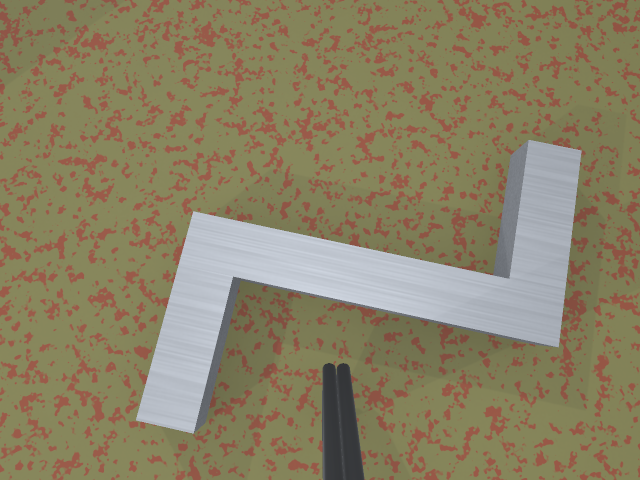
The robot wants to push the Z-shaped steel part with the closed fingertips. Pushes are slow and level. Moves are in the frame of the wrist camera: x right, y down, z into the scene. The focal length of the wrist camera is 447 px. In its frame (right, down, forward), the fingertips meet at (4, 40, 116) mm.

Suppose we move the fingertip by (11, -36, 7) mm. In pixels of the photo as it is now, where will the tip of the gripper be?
(373, 252)

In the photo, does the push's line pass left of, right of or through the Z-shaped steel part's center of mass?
Through it

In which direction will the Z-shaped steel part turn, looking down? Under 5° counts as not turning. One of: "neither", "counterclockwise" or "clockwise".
neither

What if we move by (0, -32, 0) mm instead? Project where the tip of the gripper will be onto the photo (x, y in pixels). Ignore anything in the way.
(335, 271)

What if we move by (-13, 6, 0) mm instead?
(285, 418)
